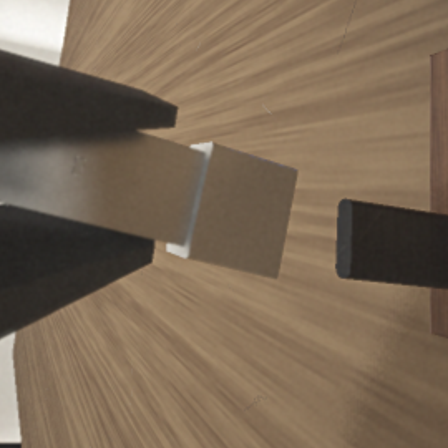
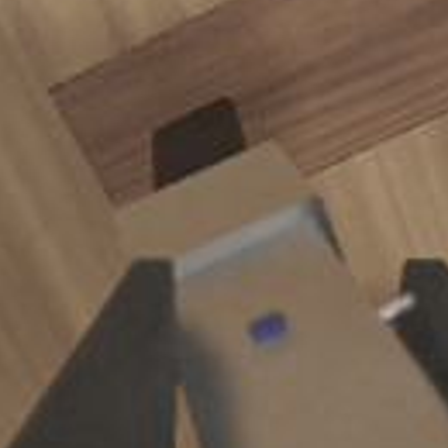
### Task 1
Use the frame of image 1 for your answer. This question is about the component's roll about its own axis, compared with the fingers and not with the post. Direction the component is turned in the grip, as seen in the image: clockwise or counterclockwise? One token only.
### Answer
counterclockwise
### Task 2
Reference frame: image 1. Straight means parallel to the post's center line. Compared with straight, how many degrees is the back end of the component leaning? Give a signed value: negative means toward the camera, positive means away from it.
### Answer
-2°
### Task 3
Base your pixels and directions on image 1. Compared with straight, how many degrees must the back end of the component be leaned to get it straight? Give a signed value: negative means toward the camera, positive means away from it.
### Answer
+2°
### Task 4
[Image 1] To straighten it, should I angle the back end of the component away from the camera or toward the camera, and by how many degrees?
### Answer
Away from the camera, 2 degrees
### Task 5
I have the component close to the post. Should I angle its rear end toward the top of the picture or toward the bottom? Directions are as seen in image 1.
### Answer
Bottom
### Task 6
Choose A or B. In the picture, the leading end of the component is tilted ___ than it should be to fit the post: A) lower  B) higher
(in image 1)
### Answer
A
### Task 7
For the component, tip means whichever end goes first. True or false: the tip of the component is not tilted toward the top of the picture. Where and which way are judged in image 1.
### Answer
True
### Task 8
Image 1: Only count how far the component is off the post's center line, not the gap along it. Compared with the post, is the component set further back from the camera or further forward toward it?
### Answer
Further back
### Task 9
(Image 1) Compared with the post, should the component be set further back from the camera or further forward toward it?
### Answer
Further forward
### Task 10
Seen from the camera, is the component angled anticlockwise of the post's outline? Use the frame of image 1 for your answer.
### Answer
No
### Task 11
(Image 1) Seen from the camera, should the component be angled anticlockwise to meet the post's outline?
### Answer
Yes
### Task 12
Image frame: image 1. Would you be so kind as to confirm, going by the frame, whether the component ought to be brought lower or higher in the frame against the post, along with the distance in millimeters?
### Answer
Lower, 1 mm
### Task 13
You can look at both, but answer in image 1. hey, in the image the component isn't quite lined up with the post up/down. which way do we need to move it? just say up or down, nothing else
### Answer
down
